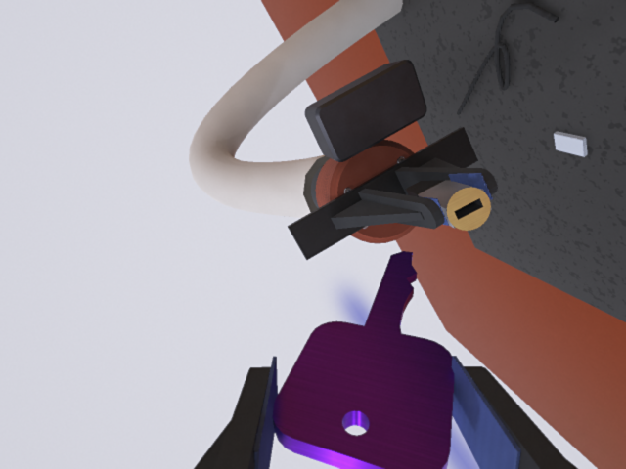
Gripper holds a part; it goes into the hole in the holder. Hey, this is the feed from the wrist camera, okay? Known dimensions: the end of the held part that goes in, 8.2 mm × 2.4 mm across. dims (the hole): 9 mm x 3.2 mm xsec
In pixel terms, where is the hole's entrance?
[468, 209]
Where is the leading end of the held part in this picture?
[407, 255]
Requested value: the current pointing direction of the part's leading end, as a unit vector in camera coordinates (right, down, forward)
[0.35, -0.44, 0.83]
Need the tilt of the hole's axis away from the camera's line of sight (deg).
24°
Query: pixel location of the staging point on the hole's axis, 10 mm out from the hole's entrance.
[481, 214]
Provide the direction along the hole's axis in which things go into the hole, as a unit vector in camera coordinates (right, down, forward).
[0.01, -0.24, 0.97]
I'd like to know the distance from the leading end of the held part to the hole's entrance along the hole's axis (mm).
22.1 mm
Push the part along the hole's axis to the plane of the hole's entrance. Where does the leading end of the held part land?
[392, 236]
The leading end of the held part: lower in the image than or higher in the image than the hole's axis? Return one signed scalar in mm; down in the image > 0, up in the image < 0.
9.1
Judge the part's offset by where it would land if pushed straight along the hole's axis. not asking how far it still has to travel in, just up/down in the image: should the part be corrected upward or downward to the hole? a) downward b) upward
b
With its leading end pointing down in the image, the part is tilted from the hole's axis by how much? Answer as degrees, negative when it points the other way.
-13
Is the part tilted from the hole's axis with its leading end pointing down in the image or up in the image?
up
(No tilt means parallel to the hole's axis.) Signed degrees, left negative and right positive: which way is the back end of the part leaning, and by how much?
-20°
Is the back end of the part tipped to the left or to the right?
left
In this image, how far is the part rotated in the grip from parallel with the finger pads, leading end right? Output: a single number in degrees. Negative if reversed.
21
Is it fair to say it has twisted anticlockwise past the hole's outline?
No
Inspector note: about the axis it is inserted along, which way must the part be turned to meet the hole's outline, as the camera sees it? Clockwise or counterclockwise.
counterclockwise
